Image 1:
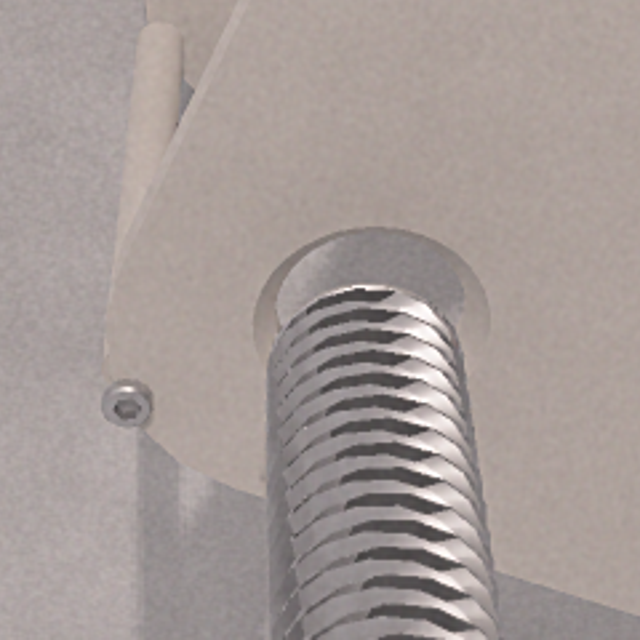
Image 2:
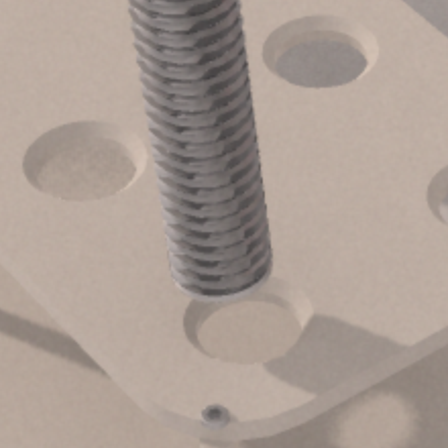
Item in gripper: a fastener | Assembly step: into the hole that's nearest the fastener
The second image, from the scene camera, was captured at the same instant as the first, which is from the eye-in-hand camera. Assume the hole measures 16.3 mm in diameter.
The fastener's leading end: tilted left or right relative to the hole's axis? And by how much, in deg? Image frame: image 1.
1° left
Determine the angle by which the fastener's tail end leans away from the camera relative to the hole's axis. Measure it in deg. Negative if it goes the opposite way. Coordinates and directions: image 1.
-4
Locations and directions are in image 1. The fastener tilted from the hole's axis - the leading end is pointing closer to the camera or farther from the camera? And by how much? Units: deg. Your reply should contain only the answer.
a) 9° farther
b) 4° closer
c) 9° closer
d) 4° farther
d
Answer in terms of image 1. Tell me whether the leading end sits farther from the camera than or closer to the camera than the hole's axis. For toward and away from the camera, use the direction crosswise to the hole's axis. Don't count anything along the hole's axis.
closer
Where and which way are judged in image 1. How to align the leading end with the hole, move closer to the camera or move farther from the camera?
farther
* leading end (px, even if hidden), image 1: [364, 362]
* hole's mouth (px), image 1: [371, 326]
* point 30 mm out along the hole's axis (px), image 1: [385, 576]
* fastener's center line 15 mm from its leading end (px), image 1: [373, 477]
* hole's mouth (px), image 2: [248, 318]
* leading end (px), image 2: [222, 271]
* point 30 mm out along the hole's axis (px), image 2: [237, 175]
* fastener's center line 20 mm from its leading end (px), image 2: [208, 171]
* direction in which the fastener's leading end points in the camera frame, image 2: [-0.02, 0.77, 0.64]
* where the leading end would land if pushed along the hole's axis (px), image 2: [226, 315]
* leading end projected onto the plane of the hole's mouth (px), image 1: [360, 292]
